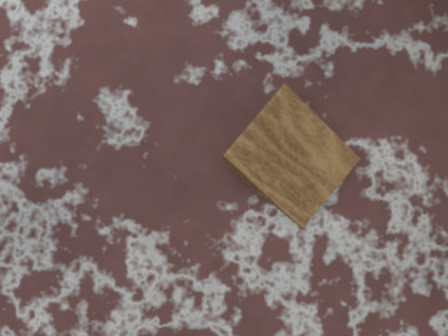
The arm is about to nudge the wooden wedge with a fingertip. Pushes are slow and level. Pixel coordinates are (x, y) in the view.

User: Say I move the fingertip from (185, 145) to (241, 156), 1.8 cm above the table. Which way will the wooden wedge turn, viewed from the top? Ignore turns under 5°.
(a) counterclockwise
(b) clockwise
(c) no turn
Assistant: a

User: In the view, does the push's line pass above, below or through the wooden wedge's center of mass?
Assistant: Below it

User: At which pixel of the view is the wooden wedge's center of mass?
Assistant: (281, 149)

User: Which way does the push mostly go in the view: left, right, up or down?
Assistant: right
